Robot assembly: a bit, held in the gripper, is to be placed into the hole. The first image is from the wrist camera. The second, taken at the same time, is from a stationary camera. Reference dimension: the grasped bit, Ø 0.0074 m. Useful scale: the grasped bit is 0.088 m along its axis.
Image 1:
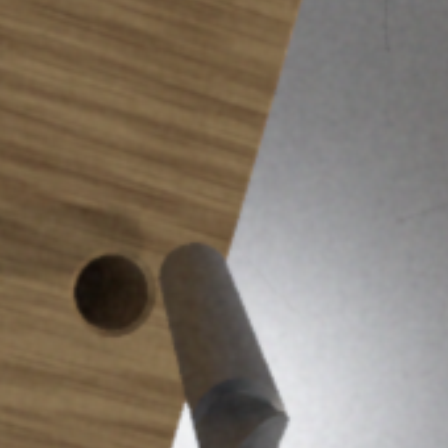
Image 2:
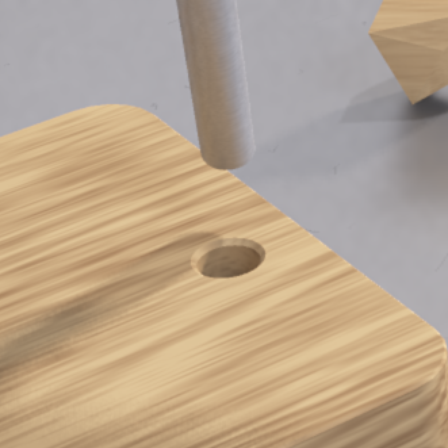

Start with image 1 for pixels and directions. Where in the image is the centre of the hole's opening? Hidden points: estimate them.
(112, 292)
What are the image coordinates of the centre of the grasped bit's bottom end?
(193, 274)
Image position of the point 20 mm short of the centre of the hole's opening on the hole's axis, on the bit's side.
(163, 307)
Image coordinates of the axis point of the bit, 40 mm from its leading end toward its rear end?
(241, 427)
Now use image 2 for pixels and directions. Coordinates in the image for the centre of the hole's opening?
(228, 257)
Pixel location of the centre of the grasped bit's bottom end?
(228, 153)
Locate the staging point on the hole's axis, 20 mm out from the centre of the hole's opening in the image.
(208, 129)
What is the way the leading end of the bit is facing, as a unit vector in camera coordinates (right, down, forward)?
[0.00, 0.59, 0.81]
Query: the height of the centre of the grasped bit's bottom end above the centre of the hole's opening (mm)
13 mm
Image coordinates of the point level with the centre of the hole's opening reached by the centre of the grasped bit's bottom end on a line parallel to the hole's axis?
(240, 234)
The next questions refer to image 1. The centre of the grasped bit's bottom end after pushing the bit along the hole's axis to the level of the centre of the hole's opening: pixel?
(158, 267)
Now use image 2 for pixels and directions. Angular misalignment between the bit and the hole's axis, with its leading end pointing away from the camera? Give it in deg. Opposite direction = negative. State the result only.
18
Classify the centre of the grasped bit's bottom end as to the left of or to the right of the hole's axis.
Right
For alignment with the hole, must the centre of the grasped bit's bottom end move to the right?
No
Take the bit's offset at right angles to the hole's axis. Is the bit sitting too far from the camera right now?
Yes
